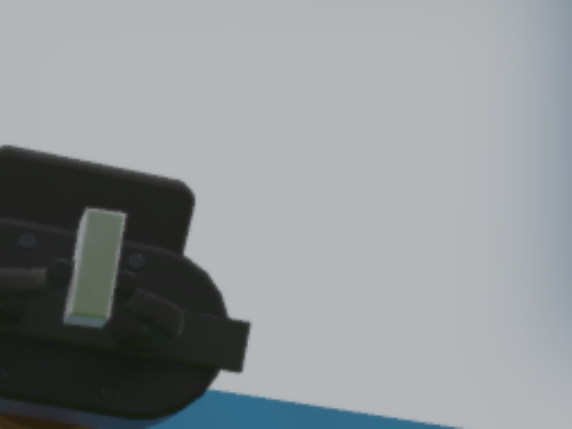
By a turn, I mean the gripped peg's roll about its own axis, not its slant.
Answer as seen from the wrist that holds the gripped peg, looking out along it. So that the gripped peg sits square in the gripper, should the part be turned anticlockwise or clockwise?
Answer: anticlockwise

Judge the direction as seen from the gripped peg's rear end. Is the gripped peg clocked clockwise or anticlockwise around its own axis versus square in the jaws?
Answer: clockwise
